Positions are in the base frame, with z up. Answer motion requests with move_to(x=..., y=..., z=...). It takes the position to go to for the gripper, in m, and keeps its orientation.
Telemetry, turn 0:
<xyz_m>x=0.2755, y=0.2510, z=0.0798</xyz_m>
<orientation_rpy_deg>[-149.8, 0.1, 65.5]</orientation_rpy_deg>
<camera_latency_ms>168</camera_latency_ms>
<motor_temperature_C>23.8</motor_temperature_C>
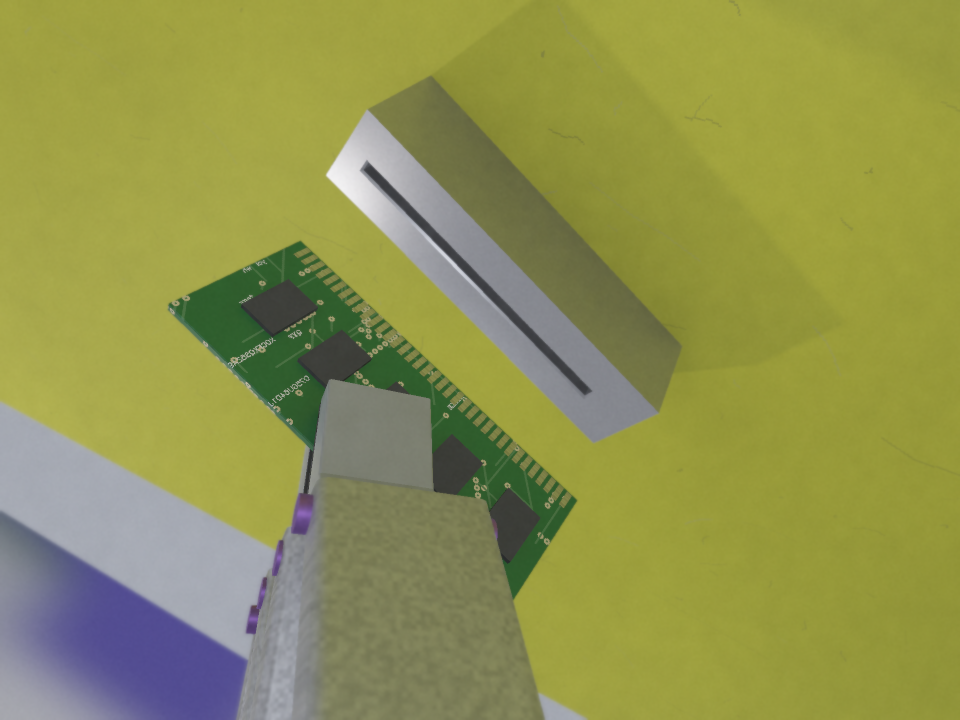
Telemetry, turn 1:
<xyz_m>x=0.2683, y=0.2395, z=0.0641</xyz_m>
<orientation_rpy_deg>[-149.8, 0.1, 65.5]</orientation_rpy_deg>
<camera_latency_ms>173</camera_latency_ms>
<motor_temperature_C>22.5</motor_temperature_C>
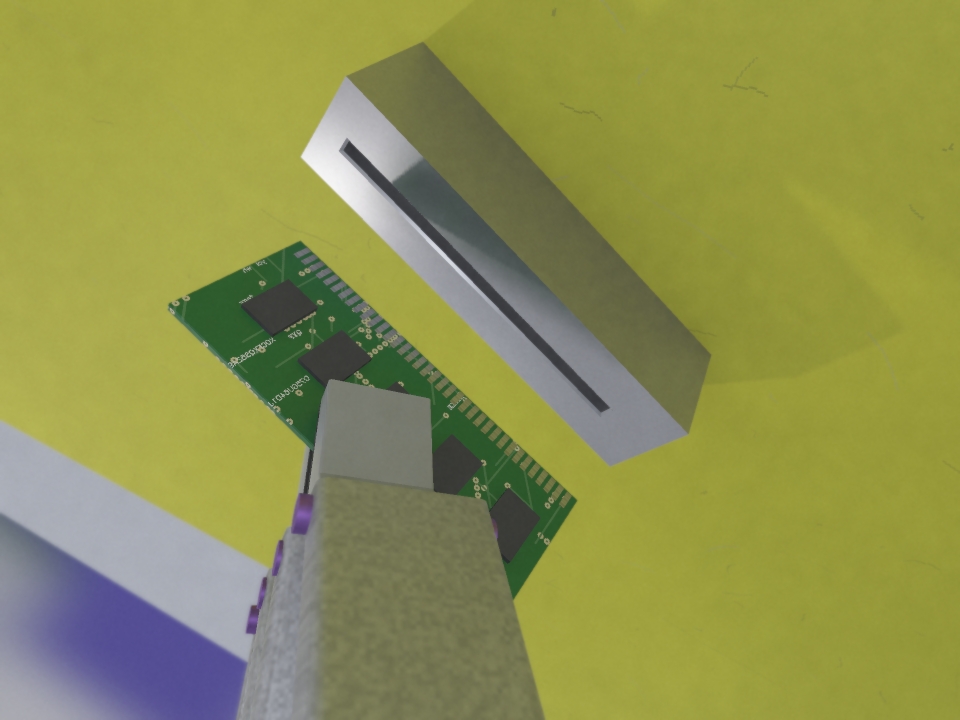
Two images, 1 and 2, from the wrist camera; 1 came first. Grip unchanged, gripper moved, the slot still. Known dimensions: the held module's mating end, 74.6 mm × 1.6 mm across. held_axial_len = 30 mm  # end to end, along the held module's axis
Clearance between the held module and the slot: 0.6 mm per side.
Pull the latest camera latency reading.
173 ms

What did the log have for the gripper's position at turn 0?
x=0.2755, y=0.2510, z=0.0798

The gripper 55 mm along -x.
move_to(x=0.2133, y=0.2395, z=0.0641)
